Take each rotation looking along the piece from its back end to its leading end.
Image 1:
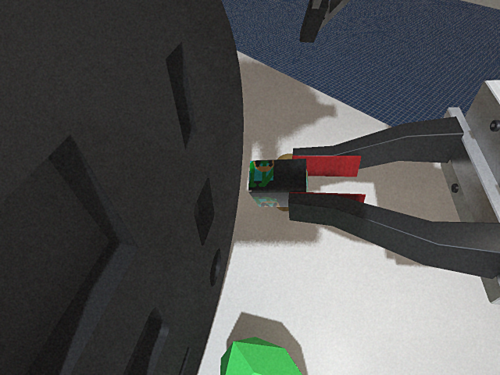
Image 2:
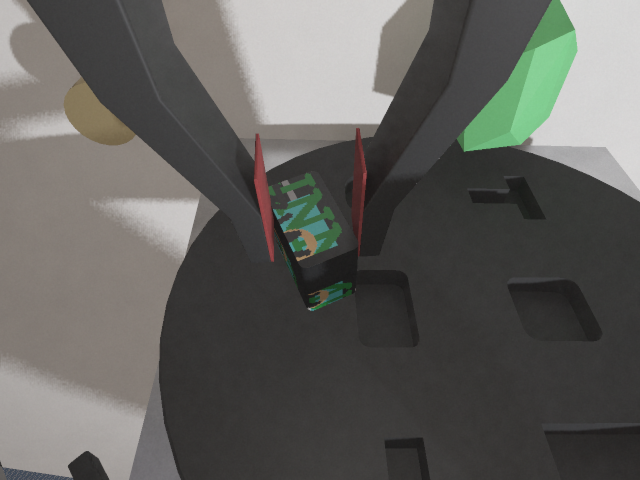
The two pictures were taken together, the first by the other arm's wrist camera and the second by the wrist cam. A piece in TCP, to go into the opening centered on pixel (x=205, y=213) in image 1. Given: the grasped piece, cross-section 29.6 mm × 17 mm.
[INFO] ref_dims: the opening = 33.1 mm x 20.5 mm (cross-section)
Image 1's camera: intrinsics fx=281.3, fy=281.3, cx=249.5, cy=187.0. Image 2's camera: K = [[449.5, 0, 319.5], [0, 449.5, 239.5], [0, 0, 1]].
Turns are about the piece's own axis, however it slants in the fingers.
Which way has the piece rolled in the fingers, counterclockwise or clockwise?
counterclockwise
